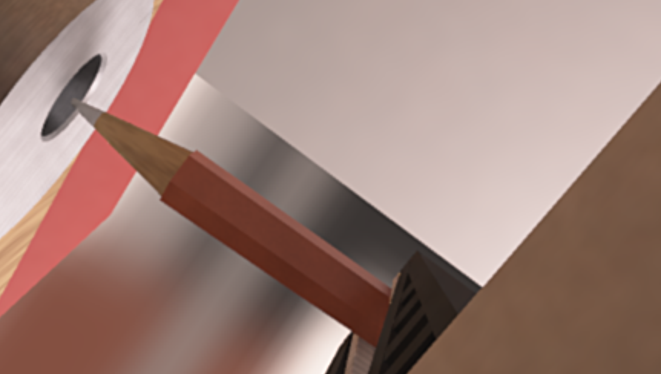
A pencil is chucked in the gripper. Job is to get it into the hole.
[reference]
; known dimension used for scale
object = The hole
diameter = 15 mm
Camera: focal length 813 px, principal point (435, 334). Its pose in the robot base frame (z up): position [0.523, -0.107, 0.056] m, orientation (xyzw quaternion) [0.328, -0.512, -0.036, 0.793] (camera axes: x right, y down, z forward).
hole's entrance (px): (74, 97)
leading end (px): (72, 100)
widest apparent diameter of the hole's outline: 100 px
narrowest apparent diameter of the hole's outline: 25 px
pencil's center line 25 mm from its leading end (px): (217, 201)
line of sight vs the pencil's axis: 77.3°
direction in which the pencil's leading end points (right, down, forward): [-0.79, -0.56, -0.26]
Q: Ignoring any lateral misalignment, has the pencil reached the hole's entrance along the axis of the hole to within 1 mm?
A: yes
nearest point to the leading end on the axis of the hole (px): (75, 98)
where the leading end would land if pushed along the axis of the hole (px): (71, 100)
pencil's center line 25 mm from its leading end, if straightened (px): (216, 202)
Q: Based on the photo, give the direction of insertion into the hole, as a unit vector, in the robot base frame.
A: [0.00, 0.00, -1.00]
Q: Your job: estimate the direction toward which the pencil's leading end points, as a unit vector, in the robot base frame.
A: [0.00, 0.00, -1.00]
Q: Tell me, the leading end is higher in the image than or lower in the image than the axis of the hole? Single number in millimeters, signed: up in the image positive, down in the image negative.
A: -1
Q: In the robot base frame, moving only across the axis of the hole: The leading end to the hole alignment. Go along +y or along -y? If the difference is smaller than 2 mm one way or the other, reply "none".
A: none
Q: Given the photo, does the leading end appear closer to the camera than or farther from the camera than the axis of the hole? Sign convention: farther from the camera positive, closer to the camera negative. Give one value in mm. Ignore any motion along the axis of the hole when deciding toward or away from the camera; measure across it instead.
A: -1
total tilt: 0.1°
